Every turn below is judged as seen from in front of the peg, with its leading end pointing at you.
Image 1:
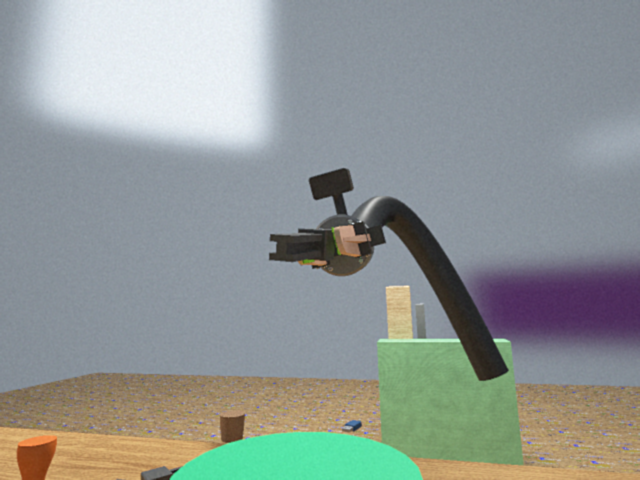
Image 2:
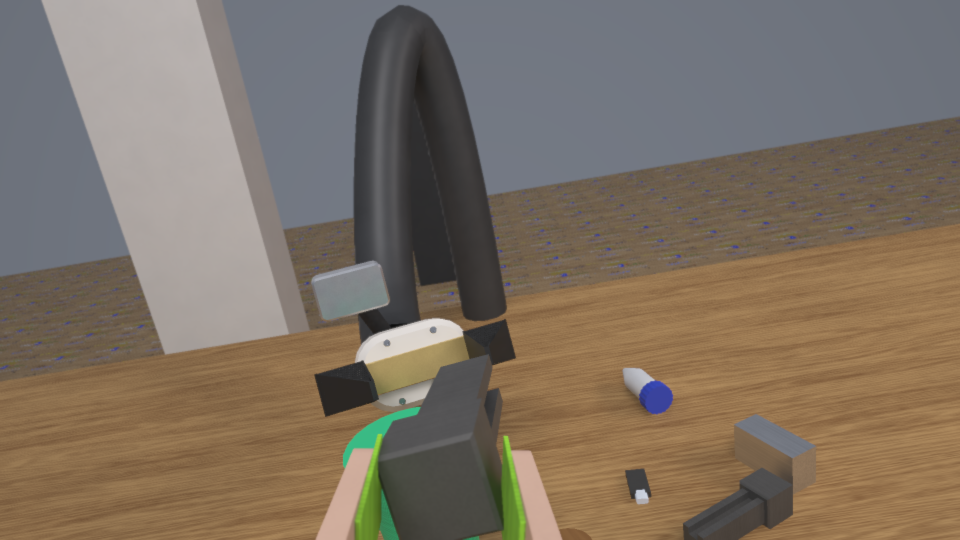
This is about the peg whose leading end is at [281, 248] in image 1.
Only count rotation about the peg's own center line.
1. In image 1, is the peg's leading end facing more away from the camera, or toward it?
Toward
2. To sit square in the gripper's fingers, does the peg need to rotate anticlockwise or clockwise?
Anticlockwise
